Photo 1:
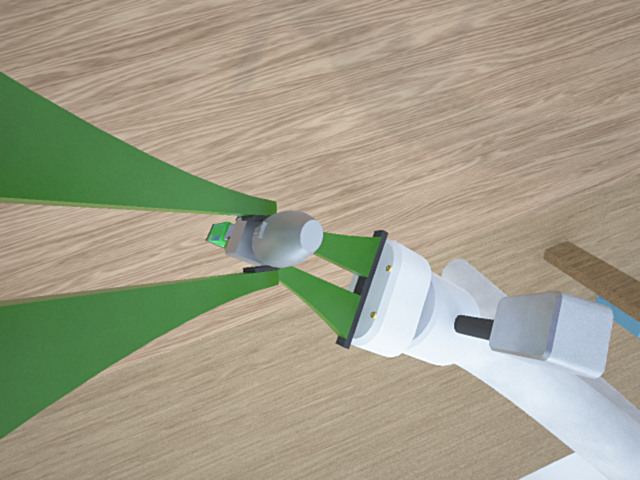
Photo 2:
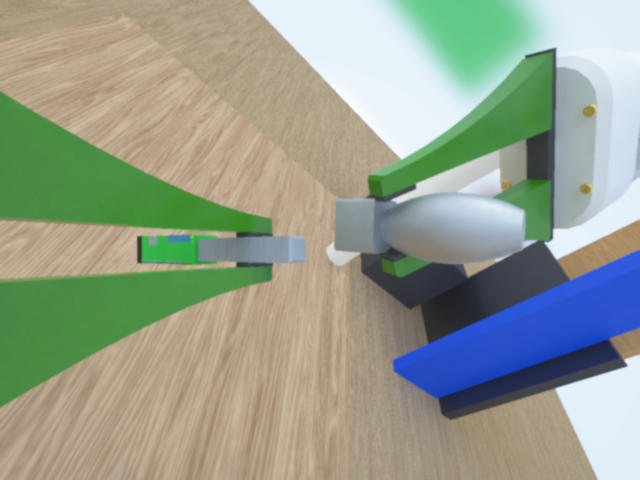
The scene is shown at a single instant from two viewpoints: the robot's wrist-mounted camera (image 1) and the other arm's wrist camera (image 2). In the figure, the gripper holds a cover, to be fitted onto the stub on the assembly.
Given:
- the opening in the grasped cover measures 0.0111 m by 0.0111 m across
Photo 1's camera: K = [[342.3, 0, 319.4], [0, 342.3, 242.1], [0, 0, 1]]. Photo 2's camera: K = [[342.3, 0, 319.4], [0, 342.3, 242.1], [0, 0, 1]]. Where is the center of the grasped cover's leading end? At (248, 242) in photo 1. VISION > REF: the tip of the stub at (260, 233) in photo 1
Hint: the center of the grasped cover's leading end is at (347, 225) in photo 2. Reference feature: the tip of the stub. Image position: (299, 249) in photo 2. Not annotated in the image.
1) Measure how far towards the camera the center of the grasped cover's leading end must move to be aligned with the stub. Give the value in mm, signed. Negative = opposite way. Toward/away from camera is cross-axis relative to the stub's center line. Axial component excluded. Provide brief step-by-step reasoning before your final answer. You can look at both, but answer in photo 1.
Photo 1: leading end at (248, 242), stub at (260, 233)
Photo 2: leading end at (347, 225), stub at (299, 249)
Let g be the gap along the axis, d the offset away from photo 1's camera, and s the offset downward in photo 1
s ≈ 4.6 mm
In photo 1 it looks -6.0 mm out along the axis: 0.33 g + 0.94 d - 0.03 s = -6.0
In photo 2 it looks 18.7 mm out along the axis: 0.8 g - 0.54 d - 0.26 s = 18.7
Solving: g = 16.7 mm, d = -12.1 mm
Answer: -12.1
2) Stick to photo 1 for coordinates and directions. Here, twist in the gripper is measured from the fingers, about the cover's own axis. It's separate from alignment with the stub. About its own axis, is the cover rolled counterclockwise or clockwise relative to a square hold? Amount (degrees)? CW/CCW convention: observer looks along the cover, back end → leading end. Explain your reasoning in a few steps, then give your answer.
Across its leading end, its midline runs from (242, 261) to (254, 224)
Square in the fingers, that would run from (249, 262) to (247, 223)
So it's rolled about 23° clockwise
Answer: clockwise, 23 deg
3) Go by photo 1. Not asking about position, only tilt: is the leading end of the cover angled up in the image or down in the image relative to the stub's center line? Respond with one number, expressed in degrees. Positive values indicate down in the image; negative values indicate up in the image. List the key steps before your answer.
Leading end at (248, 242)
50 mm back along its center line: (299, 237)
If it were straight, that would be at (291, 243)
The difference has a component of 5.6 px up in the image
At about 2.79 px/mm, that's 5.6 / 2.79 = 2.0 mm
Its back end leans asin(2.0 / 50) = 2° that way, so its leading end points down in the image
Answer: 2
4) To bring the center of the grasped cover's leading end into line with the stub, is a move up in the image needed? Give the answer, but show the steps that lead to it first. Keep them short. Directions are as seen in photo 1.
Leading end at (248, 242), stub at (260, 233)
Gap along the axis ≈ 16.6 mm
Pushed straight on, it lands at (238, 242)
Its miss has a component of 8.5 px down in the image
Scale that way ≈ 1.87 px/mm
Offset = 8.5 / 1.87 = 4.5 mm
Answer: yes
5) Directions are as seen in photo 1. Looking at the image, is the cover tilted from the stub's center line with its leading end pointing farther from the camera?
no
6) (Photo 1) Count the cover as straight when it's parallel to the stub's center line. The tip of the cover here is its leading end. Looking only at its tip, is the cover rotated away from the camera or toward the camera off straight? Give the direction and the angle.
Toward the camera, 4°
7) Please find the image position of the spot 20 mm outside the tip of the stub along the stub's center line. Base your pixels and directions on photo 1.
(274, 232)
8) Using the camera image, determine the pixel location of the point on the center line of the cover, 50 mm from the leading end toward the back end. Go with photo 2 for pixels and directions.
(491, 229)
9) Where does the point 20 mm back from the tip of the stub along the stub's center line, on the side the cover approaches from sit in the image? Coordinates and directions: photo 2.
(344, 249)
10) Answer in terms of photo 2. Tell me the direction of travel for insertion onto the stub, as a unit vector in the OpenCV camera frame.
[-0.84, 0.01, 0.55]
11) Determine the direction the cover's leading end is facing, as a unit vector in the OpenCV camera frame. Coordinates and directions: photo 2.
[-0.81, -0.05, 0.59]
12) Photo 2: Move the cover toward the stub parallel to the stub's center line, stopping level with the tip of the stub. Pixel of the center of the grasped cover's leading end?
(312, 226)
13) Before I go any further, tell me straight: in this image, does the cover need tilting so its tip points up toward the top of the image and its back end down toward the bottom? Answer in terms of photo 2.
No
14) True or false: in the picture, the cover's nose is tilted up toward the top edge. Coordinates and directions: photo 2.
True
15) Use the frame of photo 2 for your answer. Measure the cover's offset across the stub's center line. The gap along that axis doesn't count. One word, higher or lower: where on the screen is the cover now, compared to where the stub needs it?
higher
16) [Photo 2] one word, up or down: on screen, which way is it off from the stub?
up
